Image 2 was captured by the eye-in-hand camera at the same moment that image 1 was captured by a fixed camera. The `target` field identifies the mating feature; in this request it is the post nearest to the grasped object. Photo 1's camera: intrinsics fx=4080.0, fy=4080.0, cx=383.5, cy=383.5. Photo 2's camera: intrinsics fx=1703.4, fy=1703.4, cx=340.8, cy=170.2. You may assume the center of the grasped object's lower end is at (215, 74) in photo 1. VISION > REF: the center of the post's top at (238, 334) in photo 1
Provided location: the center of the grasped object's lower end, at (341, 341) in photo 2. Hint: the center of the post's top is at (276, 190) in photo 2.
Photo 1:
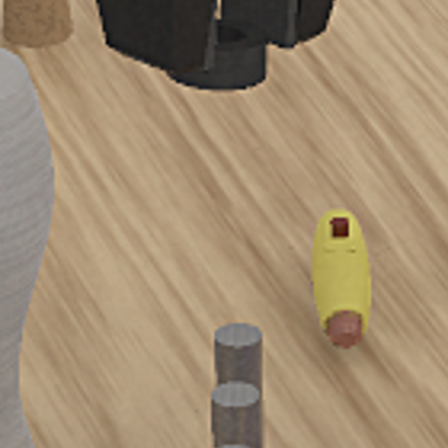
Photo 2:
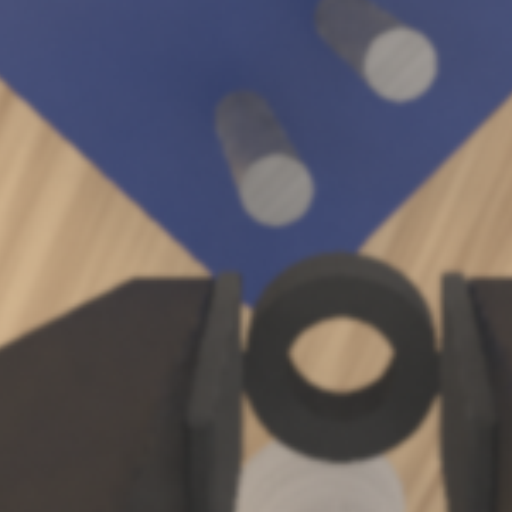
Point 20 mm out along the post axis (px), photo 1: (235, 226)
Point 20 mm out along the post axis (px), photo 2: (297, 233)
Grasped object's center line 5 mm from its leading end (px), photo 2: (341, 363)
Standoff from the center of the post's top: 46.1 mm
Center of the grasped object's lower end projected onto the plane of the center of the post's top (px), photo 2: (283, 215)
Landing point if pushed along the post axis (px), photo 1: (222, 330)

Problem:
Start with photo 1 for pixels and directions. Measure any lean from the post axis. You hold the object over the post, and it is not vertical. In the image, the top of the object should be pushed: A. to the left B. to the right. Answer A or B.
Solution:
A

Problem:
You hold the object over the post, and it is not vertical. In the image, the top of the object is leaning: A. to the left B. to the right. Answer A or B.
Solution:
B

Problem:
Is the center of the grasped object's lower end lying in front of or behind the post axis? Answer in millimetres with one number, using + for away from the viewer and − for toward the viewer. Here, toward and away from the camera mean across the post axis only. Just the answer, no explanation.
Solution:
1.6

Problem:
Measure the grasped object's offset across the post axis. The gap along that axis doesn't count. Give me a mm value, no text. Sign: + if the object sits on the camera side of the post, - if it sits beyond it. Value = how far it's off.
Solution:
-1.6

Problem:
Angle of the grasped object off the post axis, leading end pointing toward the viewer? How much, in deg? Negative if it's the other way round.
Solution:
7

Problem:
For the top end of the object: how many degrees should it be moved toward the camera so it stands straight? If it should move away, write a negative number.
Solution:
+7°

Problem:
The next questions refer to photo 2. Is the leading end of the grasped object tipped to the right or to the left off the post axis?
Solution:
Right

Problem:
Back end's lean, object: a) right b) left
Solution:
b
